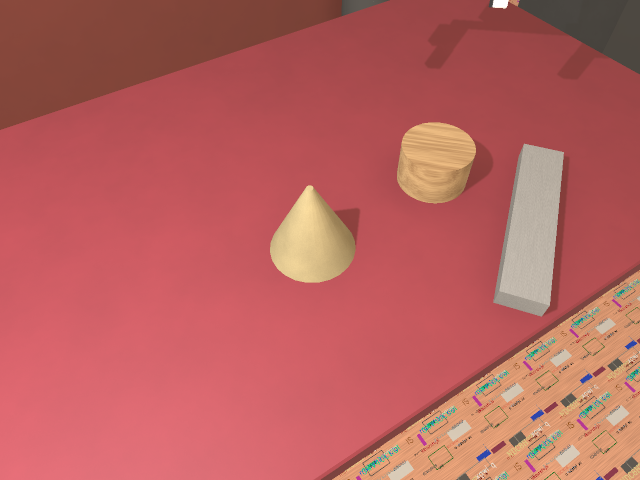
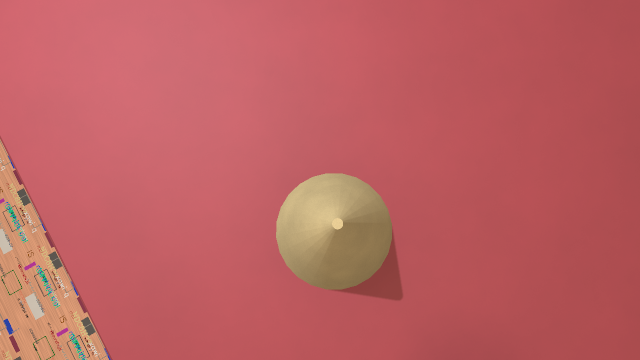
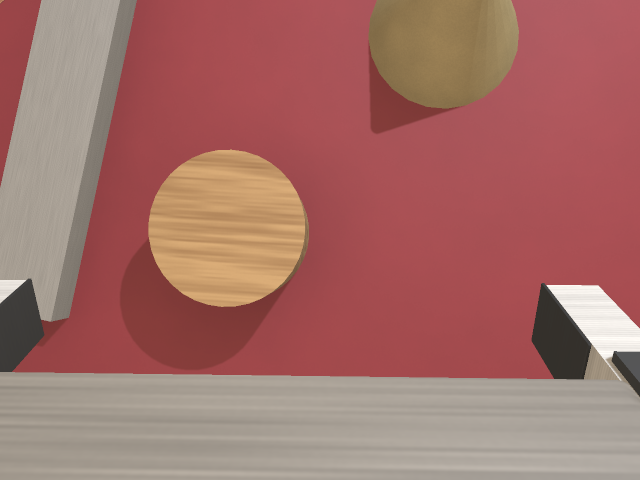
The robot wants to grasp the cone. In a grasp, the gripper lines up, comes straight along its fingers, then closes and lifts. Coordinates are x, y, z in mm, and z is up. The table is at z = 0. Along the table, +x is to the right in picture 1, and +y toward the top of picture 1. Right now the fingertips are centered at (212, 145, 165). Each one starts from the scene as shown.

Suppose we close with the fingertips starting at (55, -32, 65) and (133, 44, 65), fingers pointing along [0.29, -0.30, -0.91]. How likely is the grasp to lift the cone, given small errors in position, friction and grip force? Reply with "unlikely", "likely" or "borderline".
borderline

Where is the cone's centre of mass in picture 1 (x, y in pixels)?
(311, 232)

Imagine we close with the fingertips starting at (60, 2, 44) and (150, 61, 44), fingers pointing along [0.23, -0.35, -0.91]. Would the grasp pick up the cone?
No
